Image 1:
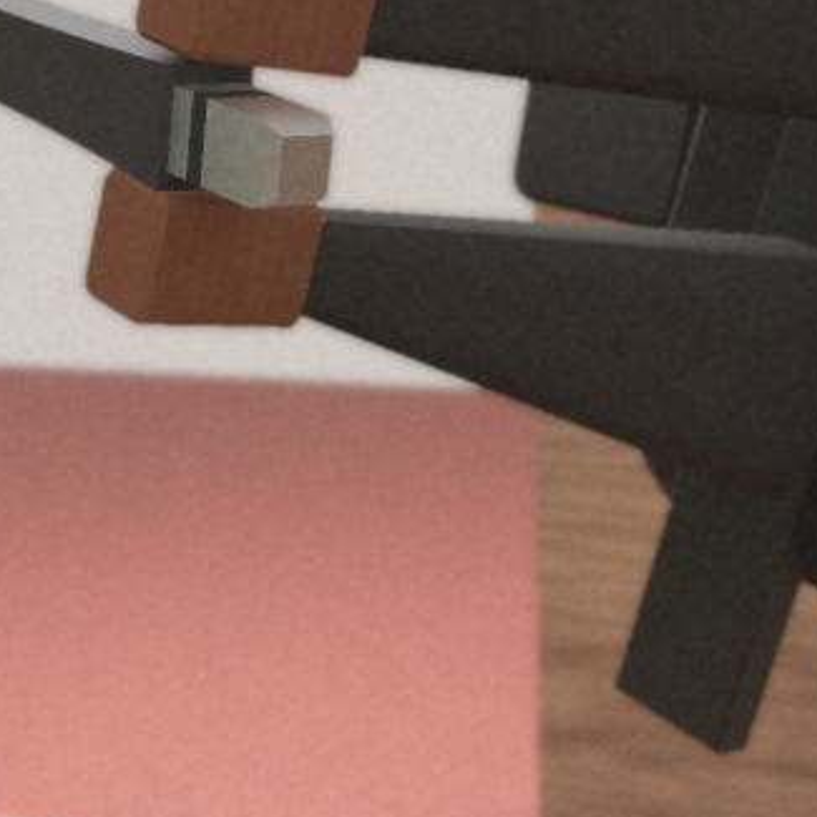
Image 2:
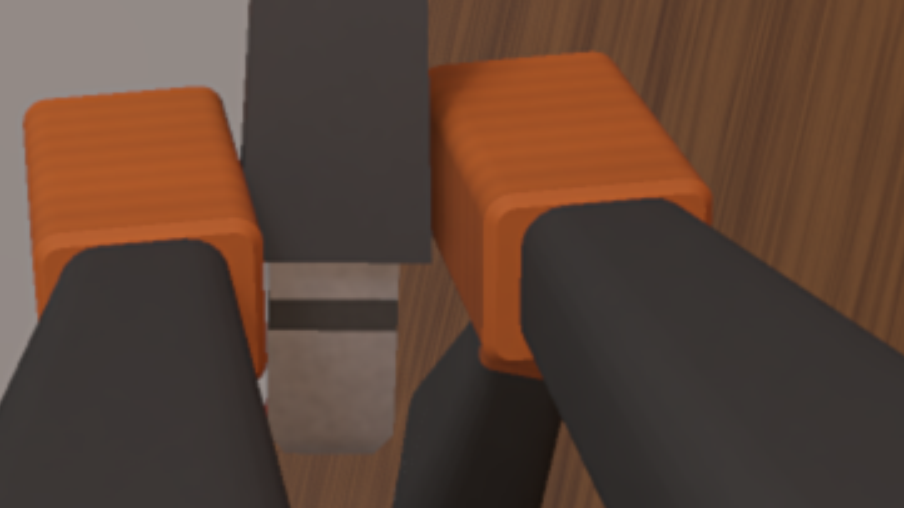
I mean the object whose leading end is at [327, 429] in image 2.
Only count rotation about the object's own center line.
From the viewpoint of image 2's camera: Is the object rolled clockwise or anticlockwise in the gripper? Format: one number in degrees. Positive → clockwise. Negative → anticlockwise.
7
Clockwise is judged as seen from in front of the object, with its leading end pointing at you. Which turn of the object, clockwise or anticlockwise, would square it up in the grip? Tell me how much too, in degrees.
clockwise, 7 deg
